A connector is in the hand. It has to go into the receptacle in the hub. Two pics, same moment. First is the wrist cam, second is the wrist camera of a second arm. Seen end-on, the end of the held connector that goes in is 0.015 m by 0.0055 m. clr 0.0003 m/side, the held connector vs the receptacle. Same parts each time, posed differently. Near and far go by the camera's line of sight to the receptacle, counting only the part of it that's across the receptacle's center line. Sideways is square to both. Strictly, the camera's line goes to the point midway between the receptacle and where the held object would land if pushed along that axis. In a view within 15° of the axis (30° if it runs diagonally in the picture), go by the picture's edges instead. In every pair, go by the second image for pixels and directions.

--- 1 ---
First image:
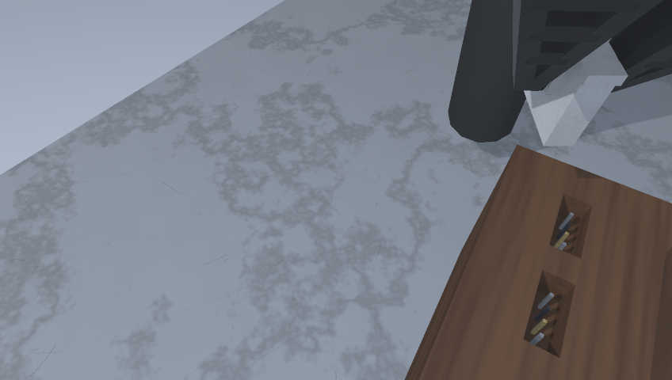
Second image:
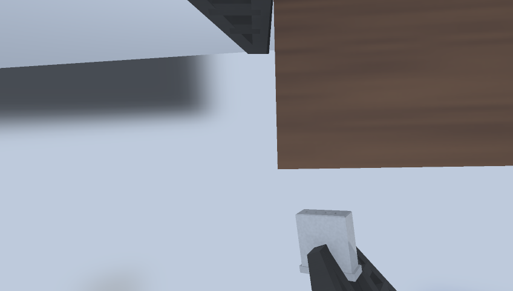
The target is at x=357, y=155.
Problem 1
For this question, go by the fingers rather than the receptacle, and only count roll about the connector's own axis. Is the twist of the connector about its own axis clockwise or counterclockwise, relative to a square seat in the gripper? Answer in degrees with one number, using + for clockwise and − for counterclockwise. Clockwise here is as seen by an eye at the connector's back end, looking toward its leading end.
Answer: -2

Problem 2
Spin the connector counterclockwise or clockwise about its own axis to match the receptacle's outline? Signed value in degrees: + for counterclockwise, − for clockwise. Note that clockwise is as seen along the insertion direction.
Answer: -29

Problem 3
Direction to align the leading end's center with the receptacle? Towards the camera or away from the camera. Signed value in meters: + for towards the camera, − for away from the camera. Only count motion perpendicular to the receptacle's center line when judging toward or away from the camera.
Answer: 0.0131

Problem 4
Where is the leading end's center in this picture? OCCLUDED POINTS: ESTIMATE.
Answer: x=322, y=212

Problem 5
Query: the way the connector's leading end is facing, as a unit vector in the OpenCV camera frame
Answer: [-0.13, -0.99, -0.05]

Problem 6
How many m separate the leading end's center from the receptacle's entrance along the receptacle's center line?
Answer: 0.0175 m

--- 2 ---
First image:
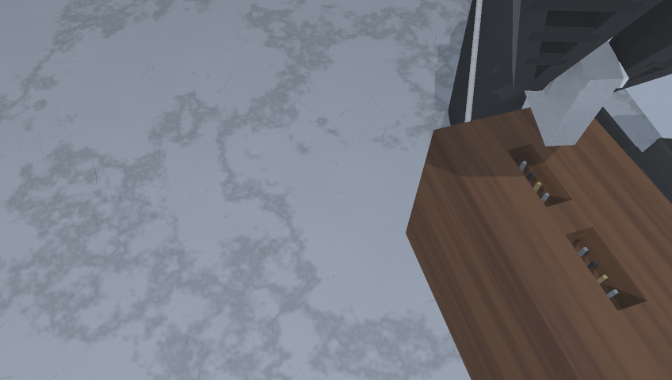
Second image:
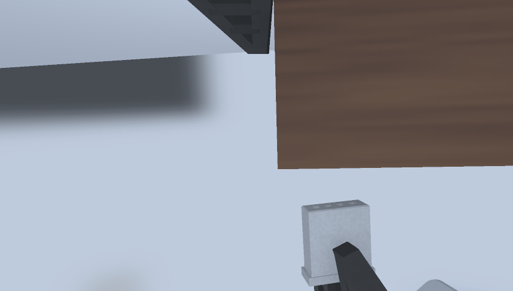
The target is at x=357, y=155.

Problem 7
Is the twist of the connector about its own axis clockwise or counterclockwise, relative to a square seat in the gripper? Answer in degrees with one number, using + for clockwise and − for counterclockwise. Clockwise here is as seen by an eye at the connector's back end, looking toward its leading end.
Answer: -5

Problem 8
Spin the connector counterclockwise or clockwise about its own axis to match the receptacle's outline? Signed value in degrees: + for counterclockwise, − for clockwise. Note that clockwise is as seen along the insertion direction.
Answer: 15

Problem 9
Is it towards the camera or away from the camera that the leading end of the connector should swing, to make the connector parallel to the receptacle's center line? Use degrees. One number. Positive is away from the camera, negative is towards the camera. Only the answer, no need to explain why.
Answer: 2

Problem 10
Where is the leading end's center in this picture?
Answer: x=334, y=205

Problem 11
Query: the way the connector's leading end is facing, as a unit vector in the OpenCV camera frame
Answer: [-0.06, -0.99, -0.09]

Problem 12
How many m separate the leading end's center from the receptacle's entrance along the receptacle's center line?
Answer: 0.0118 m

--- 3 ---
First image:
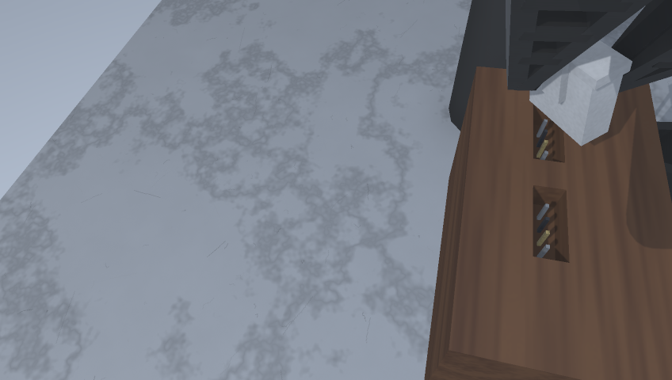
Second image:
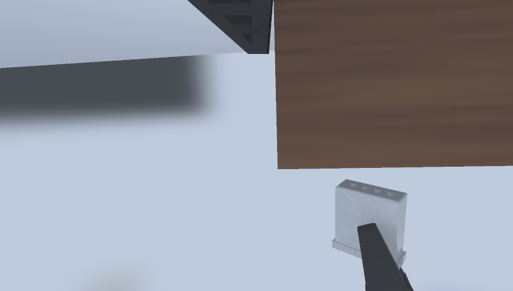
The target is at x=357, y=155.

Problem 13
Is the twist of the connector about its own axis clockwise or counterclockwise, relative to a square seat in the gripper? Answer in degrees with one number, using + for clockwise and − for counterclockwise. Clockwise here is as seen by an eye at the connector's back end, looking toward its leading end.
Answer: -25

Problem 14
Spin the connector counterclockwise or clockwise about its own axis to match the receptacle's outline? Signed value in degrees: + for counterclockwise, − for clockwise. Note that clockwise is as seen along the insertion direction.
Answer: -36

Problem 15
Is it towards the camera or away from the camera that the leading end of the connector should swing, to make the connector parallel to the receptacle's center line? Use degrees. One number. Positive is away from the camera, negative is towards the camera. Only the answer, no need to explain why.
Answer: 14

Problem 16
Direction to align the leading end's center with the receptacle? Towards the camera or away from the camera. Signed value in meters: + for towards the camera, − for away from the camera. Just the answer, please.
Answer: -0.0002

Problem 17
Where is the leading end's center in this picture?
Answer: x=370, y=189

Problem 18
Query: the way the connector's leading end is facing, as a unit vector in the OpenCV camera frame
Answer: [-0.07, -0.95, -0.31]

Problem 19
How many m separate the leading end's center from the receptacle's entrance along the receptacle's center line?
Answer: 0.0079 m

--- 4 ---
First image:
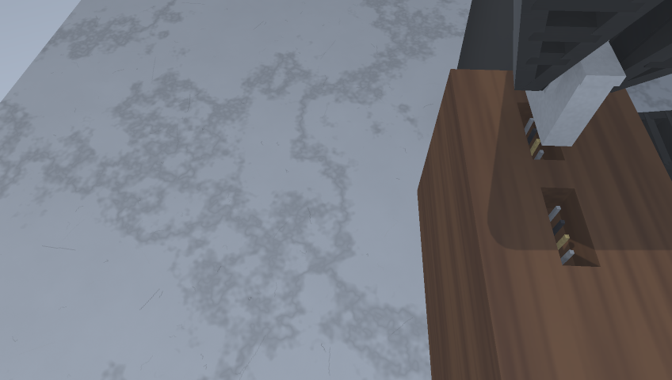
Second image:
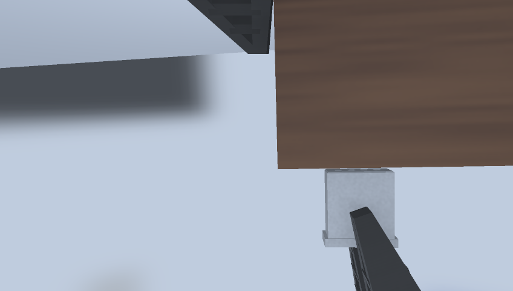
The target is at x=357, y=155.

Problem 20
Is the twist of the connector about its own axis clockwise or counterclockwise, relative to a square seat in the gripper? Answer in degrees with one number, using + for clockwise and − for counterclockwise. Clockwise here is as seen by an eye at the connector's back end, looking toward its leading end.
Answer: 0

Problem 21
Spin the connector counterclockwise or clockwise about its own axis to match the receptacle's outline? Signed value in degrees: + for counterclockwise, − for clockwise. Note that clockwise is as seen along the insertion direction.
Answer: 0

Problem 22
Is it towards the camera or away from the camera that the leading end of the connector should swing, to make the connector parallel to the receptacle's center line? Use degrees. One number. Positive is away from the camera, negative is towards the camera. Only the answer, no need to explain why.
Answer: 0

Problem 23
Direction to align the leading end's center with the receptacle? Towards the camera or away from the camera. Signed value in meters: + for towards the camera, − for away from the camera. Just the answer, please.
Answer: 0.0000

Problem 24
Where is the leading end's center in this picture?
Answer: x=357, y=169

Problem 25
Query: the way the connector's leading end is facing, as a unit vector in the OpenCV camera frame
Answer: [-0.03, -1.00, -0.06]

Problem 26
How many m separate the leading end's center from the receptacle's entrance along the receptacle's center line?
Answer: 0.0034 m

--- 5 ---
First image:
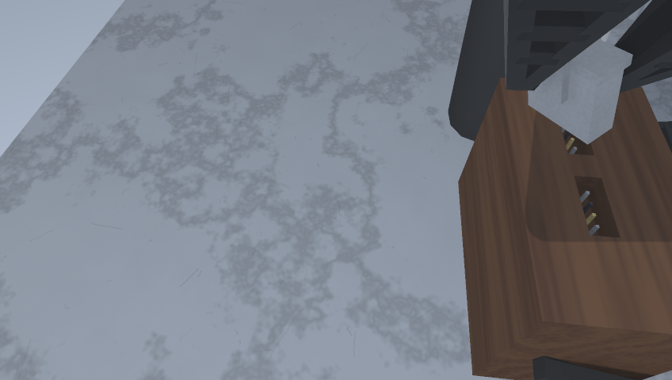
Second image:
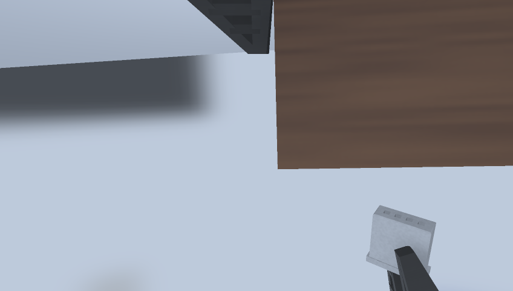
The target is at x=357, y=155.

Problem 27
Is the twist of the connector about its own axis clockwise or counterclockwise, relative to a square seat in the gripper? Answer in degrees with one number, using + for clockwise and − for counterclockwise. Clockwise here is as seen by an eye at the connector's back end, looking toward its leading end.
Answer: -30

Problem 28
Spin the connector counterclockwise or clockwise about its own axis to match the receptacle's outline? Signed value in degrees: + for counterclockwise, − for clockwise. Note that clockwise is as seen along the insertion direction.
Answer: -34

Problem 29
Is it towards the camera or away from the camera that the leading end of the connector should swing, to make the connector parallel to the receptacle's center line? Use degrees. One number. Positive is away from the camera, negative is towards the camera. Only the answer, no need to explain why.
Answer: 20

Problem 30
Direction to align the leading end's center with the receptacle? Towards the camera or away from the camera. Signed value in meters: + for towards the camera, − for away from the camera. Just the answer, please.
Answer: 0.0163

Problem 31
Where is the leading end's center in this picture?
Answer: x=403, y=217

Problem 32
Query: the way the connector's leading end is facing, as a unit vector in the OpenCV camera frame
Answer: [-0.07, -0.91, -0.41]

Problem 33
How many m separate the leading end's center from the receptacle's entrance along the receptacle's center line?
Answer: 0.0187 m
